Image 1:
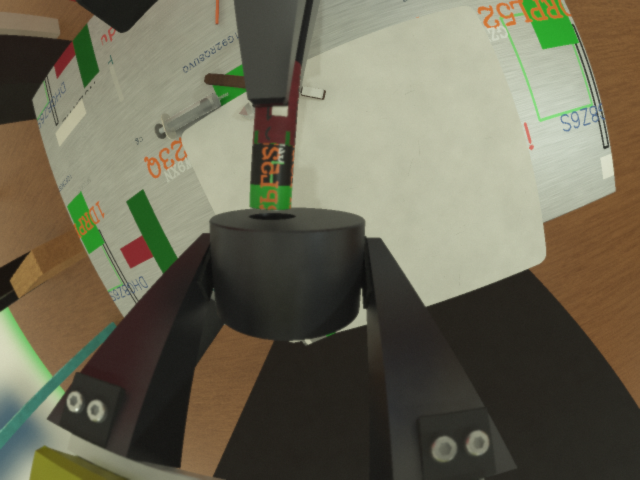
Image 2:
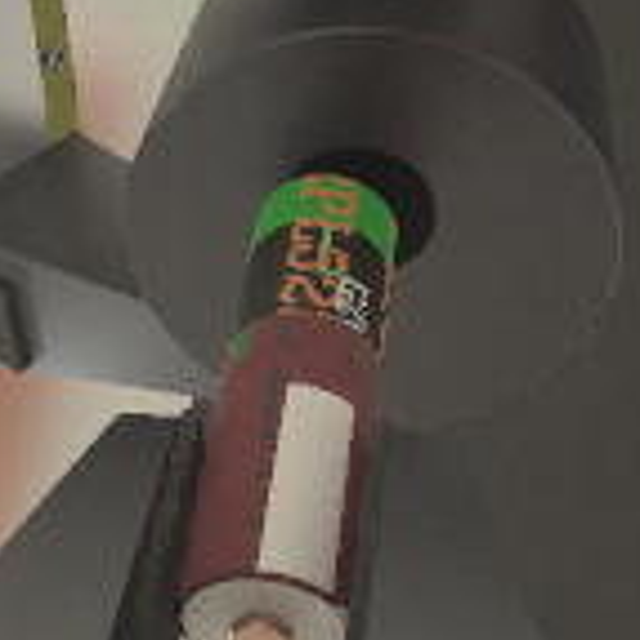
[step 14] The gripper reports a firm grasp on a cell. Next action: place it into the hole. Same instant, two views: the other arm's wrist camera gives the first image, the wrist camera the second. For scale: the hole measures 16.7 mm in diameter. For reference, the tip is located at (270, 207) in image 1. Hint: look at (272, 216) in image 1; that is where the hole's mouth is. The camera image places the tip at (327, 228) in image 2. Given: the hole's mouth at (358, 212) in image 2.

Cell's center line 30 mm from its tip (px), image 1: (275, 119)
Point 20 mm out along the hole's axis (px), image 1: (272, 158)
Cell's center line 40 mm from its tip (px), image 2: (278, 529)
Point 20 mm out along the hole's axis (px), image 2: (338, 334)
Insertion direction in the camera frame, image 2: [0.06, -0.72, 0.69]
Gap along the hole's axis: 3 mm
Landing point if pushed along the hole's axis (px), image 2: (330, 210)
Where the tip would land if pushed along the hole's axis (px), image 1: (270, 217)
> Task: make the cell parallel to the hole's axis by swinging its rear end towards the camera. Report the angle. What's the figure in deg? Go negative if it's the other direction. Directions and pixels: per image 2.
3
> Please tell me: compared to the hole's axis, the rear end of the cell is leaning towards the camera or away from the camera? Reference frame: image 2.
Away
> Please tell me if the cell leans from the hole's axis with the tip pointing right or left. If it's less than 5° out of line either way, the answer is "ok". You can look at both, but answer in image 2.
ok
